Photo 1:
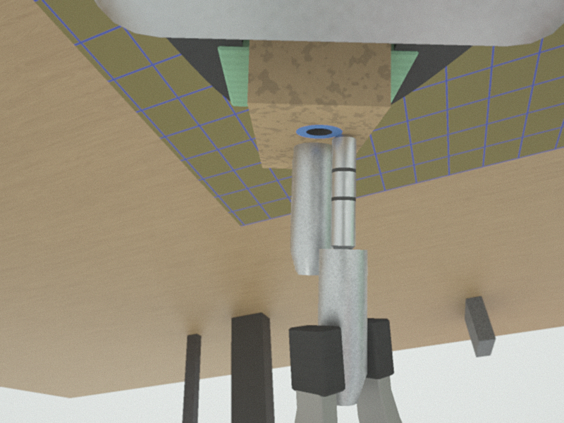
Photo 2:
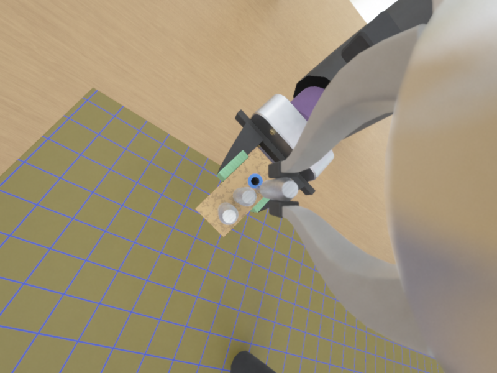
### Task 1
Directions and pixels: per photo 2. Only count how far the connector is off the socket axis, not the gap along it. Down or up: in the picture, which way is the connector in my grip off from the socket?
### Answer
down
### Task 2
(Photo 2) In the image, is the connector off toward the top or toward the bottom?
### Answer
Bottom
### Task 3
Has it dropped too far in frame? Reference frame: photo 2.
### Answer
Yes
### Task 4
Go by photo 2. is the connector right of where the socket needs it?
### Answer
yes
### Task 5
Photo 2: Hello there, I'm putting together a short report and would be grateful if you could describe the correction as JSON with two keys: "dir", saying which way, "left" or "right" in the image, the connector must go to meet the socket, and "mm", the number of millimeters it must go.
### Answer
{"dir": "left", "mm": 3.2}
